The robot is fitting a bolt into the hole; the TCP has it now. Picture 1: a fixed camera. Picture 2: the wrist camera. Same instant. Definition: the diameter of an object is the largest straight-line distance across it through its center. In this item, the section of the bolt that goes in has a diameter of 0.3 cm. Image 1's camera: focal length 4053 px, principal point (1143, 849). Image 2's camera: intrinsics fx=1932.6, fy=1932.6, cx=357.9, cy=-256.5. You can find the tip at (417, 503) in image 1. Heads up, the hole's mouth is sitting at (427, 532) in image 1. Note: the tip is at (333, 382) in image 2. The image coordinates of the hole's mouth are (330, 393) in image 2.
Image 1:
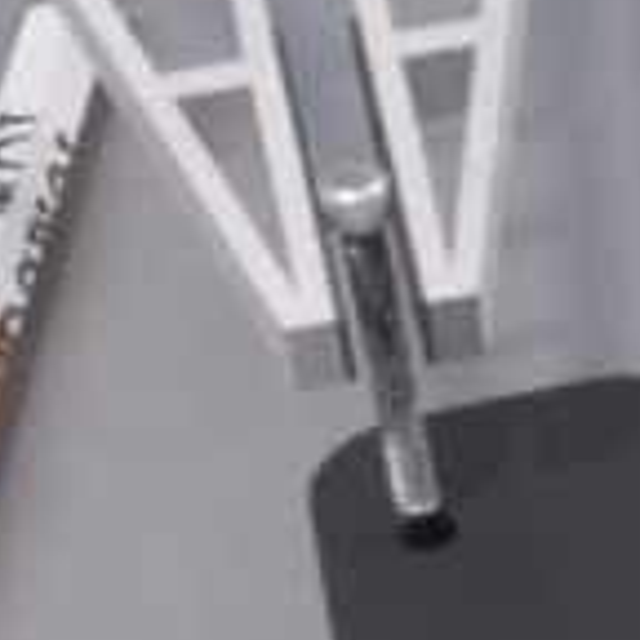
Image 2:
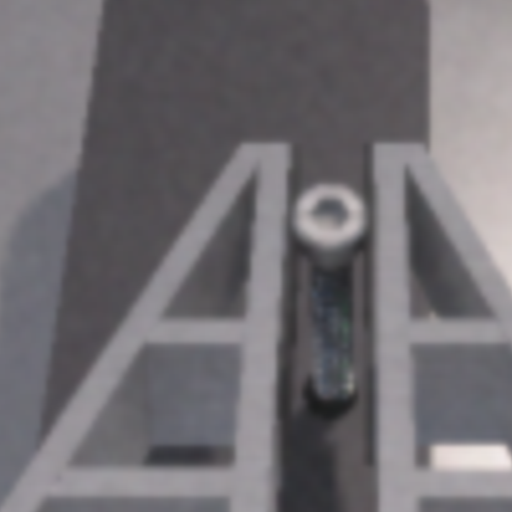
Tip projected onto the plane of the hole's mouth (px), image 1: (423, 530)
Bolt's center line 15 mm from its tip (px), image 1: (378, 314)
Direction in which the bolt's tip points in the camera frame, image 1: [0.05, 0.77, 0.64]
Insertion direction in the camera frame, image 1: [0.07, 0.72, 0.69]
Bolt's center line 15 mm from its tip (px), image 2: (331, 288)
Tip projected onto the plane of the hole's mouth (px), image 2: (332, 397)
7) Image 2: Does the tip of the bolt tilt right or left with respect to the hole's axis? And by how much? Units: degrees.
2° right
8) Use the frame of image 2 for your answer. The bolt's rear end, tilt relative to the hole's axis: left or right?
Left
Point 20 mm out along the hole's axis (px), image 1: (367, 294)
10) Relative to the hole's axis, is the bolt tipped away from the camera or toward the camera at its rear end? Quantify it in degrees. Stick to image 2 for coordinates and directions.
4° toward
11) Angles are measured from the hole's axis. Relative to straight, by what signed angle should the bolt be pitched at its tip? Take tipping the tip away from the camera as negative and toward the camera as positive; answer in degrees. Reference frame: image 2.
+4°
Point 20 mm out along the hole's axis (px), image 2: (338, 249)
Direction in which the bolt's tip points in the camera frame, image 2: [0.00, 0.67, 0.74]
